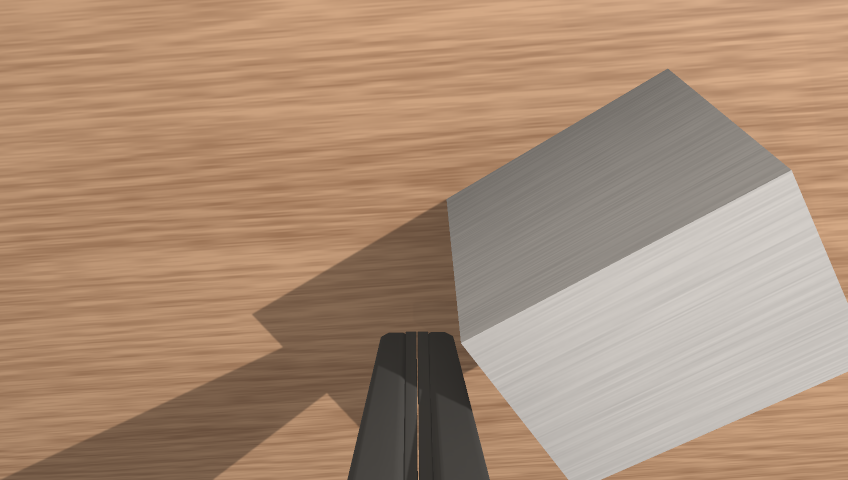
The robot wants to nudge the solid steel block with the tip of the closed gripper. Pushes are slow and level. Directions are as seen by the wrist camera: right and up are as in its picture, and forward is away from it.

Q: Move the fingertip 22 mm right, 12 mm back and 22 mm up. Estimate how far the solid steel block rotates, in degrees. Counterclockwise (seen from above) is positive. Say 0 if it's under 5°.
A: -20

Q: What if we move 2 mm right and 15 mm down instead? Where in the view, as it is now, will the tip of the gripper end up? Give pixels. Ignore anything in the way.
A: (429, 415)

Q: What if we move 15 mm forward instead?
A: (416, 330)
